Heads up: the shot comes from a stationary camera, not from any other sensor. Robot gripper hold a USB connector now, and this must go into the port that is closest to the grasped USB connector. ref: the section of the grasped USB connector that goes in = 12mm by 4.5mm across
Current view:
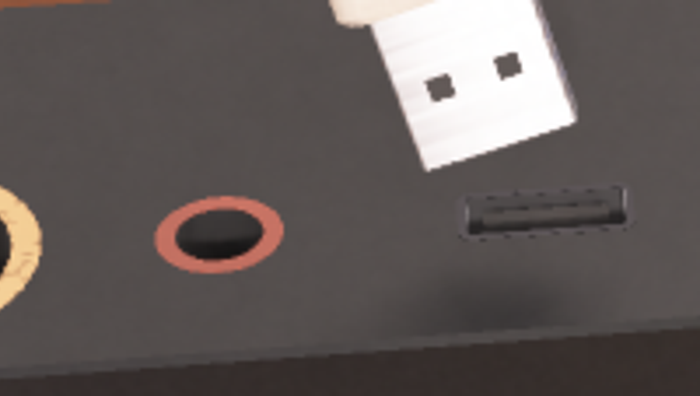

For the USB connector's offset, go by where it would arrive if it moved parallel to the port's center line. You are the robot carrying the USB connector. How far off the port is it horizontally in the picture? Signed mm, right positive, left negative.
-2.7 mm

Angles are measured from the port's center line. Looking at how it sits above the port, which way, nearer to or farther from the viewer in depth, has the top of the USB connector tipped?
Away from the viewer

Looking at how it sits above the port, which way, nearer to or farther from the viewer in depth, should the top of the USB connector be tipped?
Toward the viewer

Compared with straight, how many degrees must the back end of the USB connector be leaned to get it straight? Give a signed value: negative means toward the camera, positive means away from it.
-22°

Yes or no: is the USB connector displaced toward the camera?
Yes

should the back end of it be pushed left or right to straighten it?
right

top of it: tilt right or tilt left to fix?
right

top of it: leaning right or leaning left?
left
